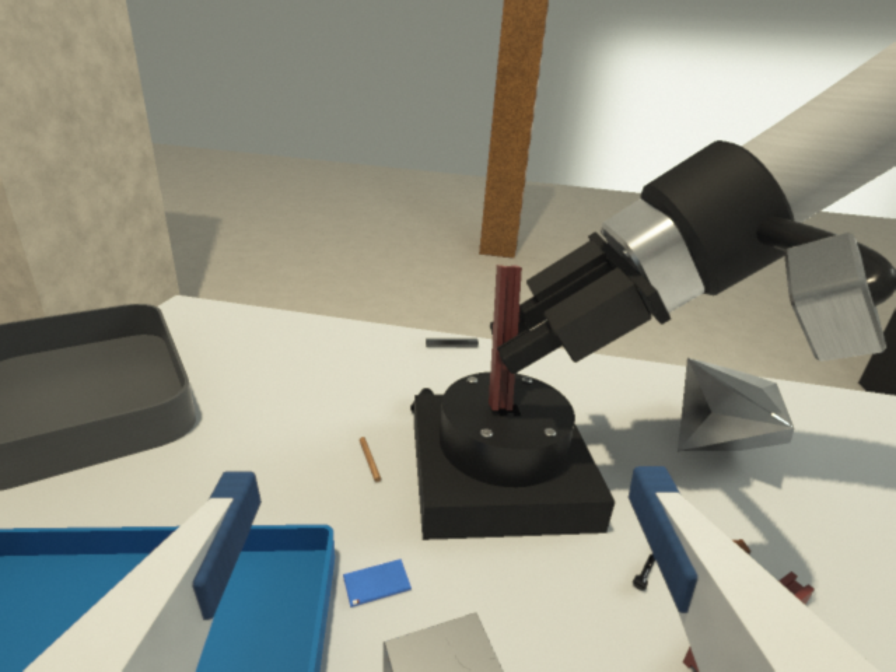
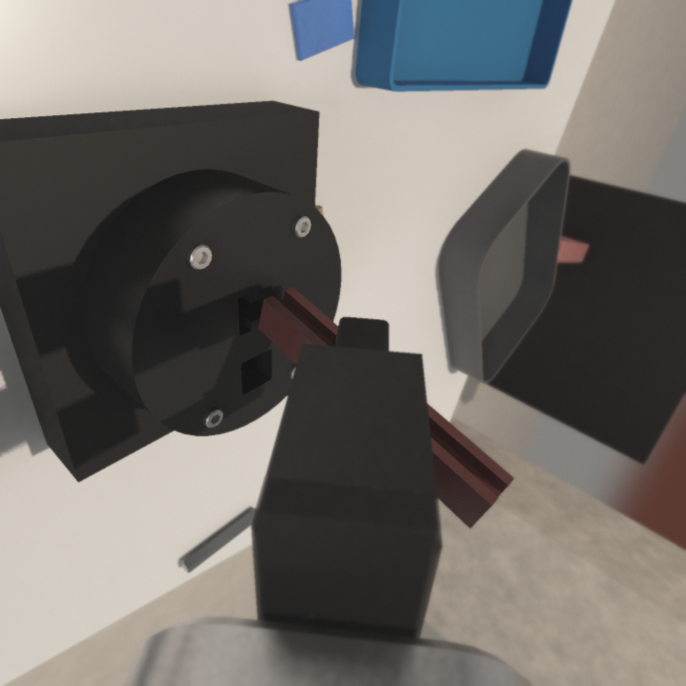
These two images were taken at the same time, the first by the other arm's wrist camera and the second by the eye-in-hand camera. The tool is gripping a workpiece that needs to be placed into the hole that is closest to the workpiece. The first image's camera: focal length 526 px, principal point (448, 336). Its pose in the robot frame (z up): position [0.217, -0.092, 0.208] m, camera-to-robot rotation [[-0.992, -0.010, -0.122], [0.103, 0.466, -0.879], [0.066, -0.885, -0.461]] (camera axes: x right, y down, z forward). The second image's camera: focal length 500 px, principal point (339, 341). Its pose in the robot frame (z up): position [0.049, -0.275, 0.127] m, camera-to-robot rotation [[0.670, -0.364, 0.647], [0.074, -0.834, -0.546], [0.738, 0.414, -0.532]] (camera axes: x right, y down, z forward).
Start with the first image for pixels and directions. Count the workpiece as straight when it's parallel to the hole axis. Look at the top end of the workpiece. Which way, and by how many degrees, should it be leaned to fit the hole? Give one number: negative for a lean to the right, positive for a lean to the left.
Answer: -4.1°
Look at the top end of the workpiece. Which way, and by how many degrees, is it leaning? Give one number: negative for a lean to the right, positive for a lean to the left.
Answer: +4.1°
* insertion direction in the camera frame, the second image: [-0.74, -0.41, 0.53]
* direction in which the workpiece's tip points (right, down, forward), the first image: [-0.04, 0.97, 0.22]
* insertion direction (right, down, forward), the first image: [-0.07, 0.88, 0.46]
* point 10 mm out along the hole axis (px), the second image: (276, 322)
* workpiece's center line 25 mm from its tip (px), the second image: (328, 355)
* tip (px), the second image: (275, 307)
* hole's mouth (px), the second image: (256, 310)
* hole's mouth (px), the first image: (508, 410)
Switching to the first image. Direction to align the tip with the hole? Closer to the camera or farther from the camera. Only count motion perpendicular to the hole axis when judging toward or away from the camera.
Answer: farther
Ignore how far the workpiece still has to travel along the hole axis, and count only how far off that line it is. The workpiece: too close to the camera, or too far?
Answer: Too close
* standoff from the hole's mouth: 3.0 mm
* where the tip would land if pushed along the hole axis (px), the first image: (499, 410)
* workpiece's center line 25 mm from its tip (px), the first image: (502, 367)
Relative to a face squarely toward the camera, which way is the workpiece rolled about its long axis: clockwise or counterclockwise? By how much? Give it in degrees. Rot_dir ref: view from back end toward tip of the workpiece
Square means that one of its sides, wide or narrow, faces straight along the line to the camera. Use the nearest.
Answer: Hard to tell from this view: probably between 4.0° counterclockwise and 33.0° counterclockwise. A closer look or another angle would help.
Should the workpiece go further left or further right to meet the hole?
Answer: right
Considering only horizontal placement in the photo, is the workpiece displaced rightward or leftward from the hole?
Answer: It's displaced leftward.
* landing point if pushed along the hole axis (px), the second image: (269, 304)
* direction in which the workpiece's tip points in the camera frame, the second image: [-0.70, -0.61, 0.38]
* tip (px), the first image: (500, 406)
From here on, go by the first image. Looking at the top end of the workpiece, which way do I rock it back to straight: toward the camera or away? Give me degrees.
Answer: Toward the camera, 14.1°
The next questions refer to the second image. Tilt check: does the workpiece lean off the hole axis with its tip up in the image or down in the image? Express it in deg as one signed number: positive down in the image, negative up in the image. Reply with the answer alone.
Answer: -10.9
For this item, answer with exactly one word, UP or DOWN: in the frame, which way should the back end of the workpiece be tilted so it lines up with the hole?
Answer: UP
